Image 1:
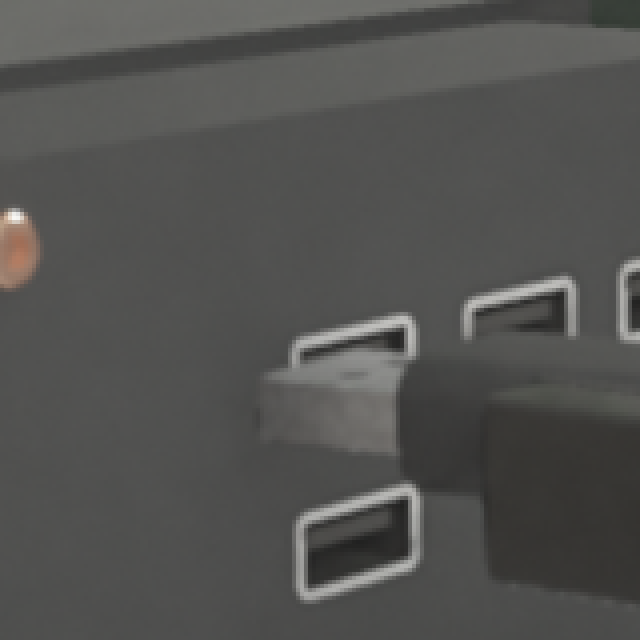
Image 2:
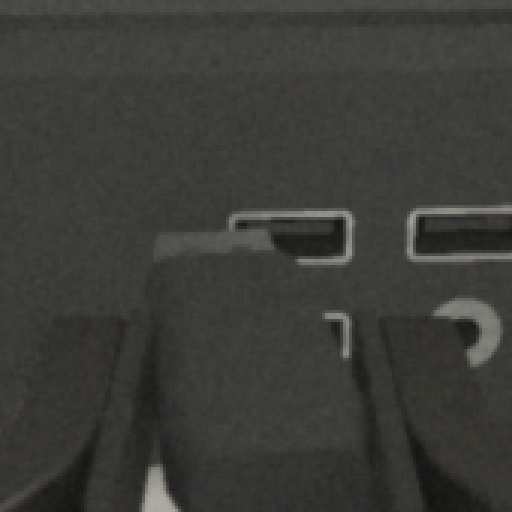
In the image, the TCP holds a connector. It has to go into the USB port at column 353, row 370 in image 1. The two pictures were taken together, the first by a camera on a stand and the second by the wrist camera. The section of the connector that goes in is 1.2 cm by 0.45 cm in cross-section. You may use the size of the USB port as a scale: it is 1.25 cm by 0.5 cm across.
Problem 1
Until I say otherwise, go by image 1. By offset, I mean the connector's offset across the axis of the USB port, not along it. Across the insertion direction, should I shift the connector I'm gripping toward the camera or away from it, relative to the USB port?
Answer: I should shift it away from the camera.

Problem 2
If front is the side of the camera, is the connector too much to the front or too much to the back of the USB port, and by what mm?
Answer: Too much to the front, 9 mm.

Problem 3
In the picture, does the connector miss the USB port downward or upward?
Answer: It misses downward in the picture.

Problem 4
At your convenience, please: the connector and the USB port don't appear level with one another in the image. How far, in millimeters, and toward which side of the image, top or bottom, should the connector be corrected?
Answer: Toward the top, 2 mm

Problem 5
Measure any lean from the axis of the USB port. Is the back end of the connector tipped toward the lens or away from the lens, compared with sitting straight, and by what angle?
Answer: Away from the lens, 3.8°

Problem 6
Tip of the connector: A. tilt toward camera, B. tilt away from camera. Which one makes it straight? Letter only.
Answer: B

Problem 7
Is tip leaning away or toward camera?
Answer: toward
